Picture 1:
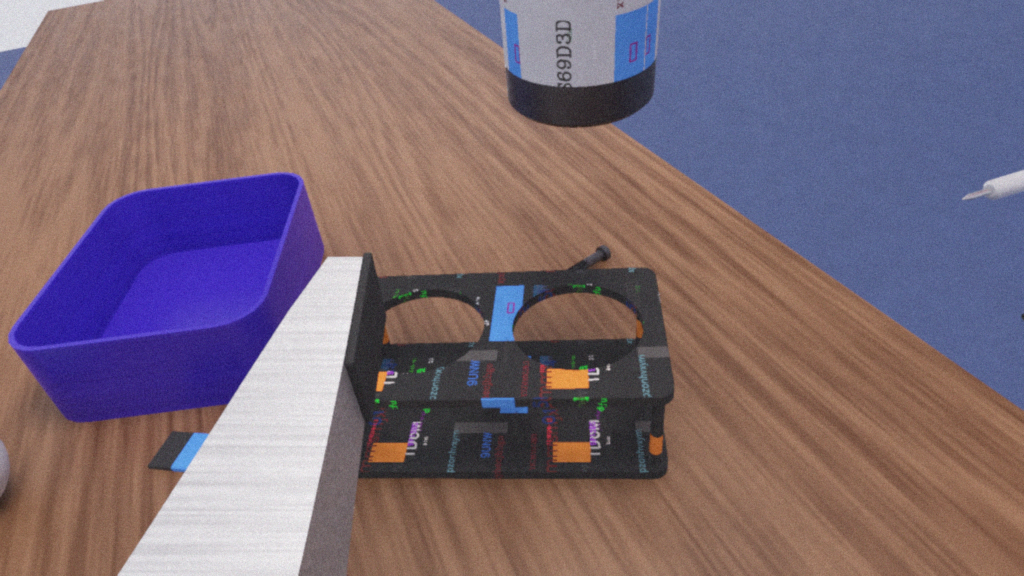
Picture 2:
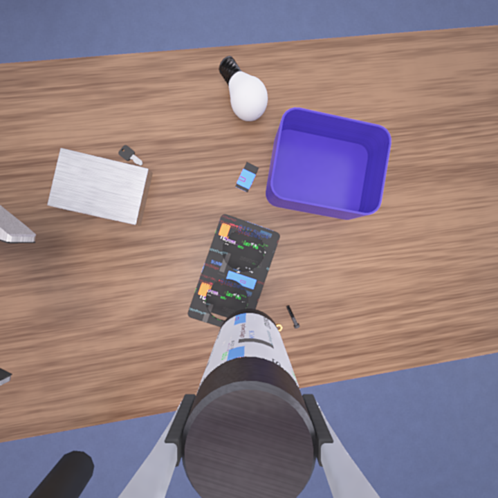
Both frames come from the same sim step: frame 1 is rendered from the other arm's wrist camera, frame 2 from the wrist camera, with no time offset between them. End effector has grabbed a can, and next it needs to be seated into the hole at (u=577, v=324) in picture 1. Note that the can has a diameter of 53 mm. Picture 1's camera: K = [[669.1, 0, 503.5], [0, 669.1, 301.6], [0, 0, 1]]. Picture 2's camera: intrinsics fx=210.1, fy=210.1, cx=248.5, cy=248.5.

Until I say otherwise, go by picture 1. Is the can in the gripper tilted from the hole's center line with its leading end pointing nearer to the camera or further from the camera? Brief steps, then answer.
Leading end at (580, 95)
30 mm back along its center line: (579, 11)
If it were straight, that would be at (577, 10)
The difference has a component of 1.5 px nearer to the camera
At about 0.85 px/mm, that's 1.5 / 0.85 = 1.8 mm
Its rear end leans asin(1.8 / 30) = 3° that way, so its leading end points further from the camera
So: Further
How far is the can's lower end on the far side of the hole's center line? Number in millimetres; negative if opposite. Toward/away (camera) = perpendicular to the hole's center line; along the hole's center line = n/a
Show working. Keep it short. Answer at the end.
Picture 1: leading end at (580, 95), hole at (577, 324)
Picture 2: leading end at (249, 338), hole at (226, 300)
Let g be the gap along the axis, d the offset away from picture 1's camera, and s the offset to the right in picture 1
s ≈ 4.2 mm
In picture 1 it looks 83.8 mm out along the axis: 0.76 g + 0.65 d - 0.01 s = 83.8
In picture 2 it looks 25.0 mm across the axis (right is positive): 0.99 d - 0.14 s = 25.0
Solving: g = 88.2 mm, d = 25.8 mm
So: 25.8
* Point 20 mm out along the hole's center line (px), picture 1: (575, 286)
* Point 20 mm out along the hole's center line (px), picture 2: (225, 304)
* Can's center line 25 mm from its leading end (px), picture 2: (249, 352)
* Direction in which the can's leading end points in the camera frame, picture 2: [0.00, 0.00, 1.00]
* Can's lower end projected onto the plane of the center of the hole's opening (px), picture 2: (244, 309)
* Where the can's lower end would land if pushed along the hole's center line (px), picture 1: (585, 286)
